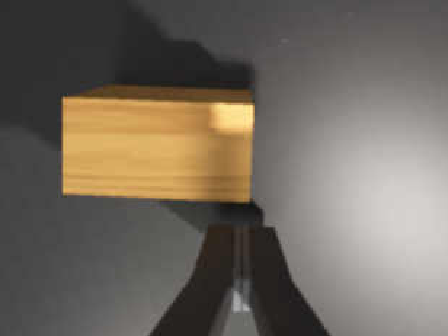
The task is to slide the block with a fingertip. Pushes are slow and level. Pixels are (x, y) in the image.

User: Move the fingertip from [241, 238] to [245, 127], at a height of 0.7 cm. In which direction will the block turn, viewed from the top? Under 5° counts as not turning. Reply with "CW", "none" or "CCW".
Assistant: CCW
